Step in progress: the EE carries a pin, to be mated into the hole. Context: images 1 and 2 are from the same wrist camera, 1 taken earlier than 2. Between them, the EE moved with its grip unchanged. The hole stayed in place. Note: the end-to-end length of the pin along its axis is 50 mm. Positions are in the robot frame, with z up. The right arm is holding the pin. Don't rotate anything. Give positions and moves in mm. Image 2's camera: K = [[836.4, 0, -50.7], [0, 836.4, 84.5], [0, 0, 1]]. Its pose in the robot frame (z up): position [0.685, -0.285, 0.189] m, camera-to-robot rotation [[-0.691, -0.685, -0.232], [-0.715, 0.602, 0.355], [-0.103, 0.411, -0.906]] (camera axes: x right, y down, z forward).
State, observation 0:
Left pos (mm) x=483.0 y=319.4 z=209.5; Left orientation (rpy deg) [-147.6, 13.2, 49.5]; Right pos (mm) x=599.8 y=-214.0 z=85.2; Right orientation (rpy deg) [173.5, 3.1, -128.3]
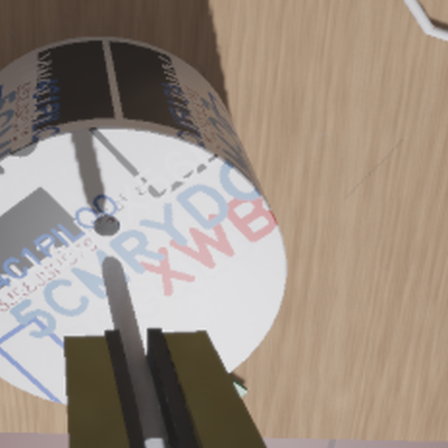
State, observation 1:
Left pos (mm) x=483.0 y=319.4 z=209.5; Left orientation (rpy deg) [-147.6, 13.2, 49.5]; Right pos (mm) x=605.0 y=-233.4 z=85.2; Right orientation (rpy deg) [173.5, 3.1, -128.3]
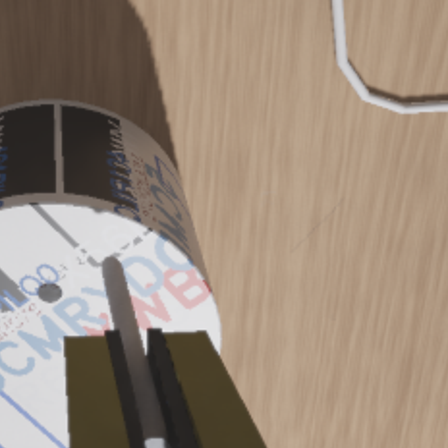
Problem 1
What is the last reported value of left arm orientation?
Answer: [-147.6, 13.2, 49.5]
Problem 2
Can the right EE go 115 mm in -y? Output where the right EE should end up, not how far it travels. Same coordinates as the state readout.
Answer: x=605.0 y=-348.4 z=85.2
